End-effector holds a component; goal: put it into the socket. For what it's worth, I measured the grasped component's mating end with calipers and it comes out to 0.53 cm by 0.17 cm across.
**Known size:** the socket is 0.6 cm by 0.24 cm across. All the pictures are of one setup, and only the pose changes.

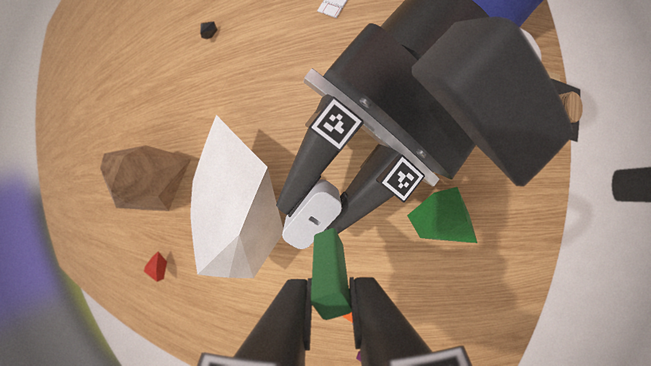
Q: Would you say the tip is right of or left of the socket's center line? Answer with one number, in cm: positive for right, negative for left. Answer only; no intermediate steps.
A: 0.63
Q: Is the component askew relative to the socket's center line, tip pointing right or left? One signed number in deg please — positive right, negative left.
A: 1
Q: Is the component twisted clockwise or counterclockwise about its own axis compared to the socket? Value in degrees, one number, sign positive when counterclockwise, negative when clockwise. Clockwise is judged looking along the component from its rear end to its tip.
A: -28
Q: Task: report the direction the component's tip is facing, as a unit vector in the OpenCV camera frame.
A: [-0.03, -0.34, 0.94]

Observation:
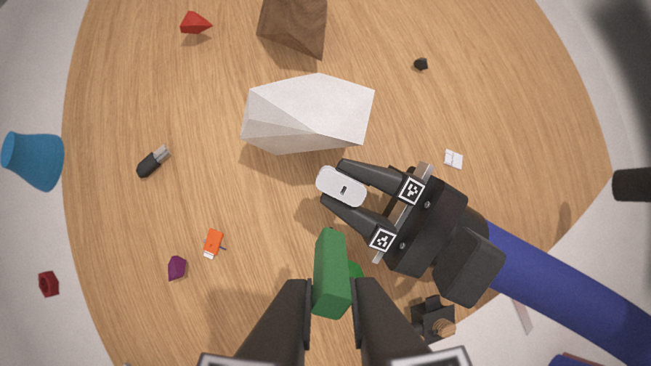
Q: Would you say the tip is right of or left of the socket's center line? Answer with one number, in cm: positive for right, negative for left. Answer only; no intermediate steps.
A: -0.93
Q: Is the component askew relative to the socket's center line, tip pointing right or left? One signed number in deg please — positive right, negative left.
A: 0
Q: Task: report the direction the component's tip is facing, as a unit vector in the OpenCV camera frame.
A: [-0.02, -0.36, 0.93]

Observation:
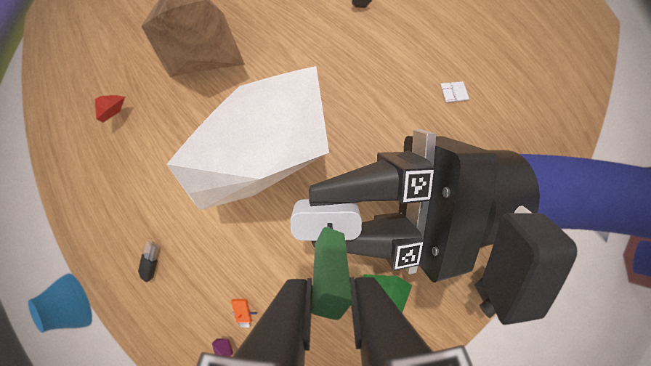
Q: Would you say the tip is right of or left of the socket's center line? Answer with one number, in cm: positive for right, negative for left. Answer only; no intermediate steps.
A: -0.02
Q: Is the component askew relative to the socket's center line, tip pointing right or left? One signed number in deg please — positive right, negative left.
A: 0
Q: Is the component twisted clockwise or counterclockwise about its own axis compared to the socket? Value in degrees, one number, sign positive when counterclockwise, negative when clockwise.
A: -25
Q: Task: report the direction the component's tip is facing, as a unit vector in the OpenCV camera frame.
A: [-0.02, -0.36, 0.93]

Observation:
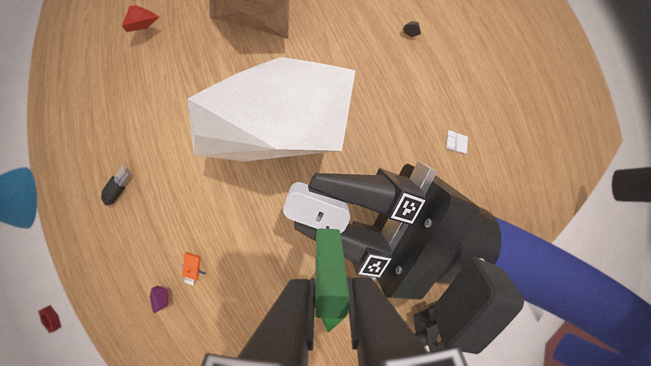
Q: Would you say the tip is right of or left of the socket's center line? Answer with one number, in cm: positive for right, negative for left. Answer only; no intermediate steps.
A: 0.37
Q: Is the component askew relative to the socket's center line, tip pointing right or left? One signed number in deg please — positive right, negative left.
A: -1
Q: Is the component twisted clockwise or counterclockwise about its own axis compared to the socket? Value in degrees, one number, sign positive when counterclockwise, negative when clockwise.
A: 18
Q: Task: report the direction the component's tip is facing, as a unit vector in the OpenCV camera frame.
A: [-0.04, -0.37, 0.93]

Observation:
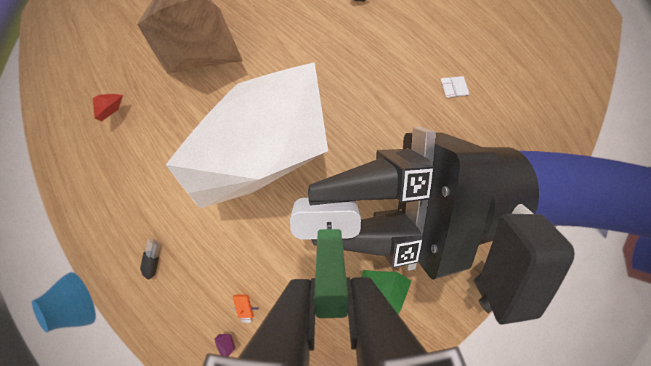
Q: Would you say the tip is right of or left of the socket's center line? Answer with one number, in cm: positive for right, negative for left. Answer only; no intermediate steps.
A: 0.00
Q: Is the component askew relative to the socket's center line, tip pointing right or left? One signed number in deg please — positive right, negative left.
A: 0
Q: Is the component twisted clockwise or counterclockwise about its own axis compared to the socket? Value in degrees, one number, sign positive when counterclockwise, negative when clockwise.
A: 0
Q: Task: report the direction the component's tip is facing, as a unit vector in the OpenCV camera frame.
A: [-0.02, -0.36, 0.93]
